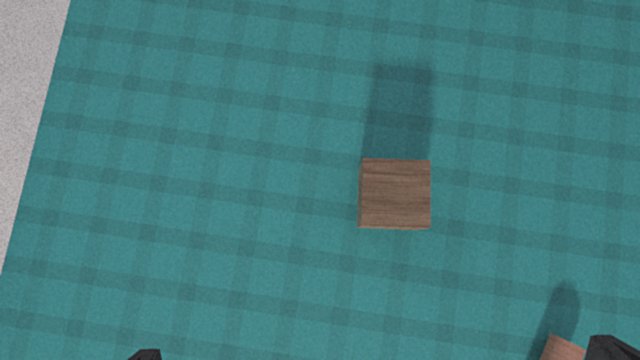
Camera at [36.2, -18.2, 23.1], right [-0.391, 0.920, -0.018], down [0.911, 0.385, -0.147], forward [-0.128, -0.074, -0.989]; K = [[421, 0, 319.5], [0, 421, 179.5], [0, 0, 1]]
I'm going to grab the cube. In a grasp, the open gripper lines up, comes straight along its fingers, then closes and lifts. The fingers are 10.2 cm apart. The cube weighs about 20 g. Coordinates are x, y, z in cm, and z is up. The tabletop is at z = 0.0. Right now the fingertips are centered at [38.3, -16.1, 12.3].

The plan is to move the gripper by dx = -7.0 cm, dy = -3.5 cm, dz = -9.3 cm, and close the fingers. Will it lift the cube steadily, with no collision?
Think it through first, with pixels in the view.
Open fingertips: [237, 141] and [446, 133]
Their height above the table: 3.1 cm
Way in: clear.
Between the pads: nothing. They close 0.3 cm to the side of it.
Answer: No

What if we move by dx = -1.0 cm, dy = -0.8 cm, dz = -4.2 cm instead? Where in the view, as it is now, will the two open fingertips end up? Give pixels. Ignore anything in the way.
[201, 293] and [496, 284]
